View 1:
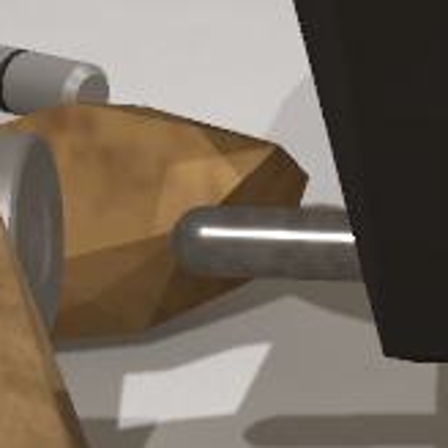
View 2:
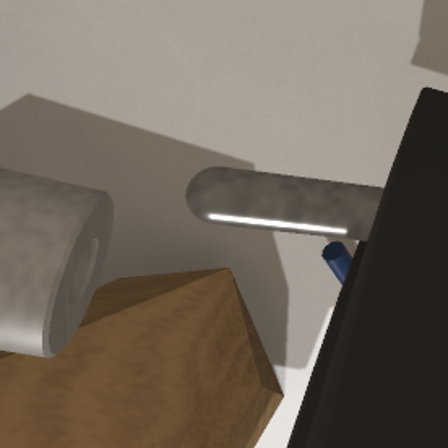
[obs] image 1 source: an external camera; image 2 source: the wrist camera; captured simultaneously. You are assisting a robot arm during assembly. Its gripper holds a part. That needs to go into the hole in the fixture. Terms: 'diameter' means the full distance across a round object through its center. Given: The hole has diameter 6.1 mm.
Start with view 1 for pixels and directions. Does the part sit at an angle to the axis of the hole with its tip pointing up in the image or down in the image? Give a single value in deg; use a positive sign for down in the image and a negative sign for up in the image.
-3
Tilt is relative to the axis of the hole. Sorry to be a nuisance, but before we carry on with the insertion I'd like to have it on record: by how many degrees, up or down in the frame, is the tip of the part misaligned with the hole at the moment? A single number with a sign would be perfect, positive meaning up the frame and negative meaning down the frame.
+3°
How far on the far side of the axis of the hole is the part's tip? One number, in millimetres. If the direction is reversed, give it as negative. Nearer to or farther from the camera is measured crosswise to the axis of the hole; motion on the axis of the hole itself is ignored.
11.7
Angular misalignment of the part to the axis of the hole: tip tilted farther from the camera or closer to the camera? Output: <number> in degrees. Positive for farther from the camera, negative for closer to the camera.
-6
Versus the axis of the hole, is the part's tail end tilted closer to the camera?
no
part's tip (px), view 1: [171, 239]
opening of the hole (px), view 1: [39, 240]
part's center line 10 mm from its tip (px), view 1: [300, 244]
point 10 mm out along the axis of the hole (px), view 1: [170, 238]
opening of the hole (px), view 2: [83, 273]
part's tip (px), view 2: [186, 191]
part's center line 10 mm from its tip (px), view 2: [298, 204]
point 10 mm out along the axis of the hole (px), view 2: [193, 294]
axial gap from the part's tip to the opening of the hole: 7.5 mm
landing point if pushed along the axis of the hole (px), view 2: [99, 171]
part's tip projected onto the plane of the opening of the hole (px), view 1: [76, 240]
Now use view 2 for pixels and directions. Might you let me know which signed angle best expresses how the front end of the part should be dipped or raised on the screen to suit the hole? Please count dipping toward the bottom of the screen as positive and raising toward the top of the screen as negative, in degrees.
-7°
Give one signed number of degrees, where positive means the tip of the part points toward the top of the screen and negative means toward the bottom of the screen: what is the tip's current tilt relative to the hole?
-7
